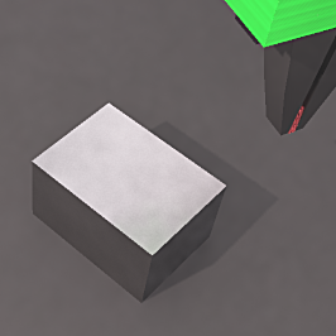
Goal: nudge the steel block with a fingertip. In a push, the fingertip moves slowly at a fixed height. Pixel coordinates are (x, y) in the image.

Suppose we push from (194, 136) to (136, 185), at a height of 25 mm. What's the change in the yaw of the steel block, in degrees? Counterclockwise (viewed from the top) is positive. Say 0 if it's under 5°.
0
